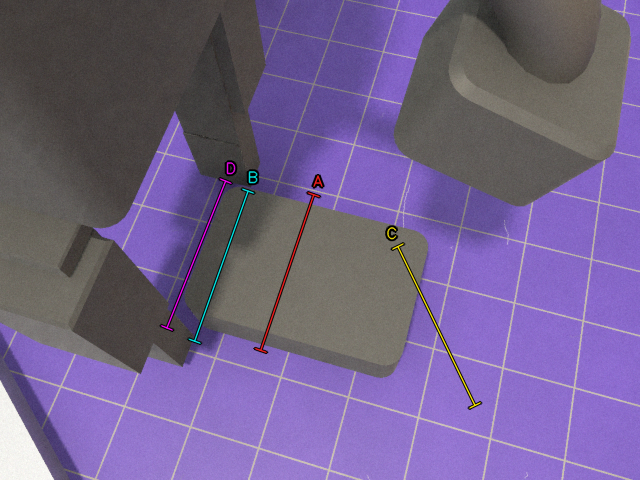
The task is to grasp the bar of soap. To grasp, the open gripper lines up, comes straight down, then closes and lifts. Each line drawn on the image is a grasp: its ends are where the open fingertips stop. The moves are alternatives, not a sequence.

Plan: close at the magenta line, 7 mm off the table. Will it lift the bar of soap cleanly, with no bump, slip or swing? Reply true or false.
false

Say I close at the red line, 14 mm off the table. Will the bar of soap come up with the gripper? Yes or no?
Yes

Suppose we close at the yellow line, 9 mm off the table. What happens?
A finger hits the bar of soap on the way in.
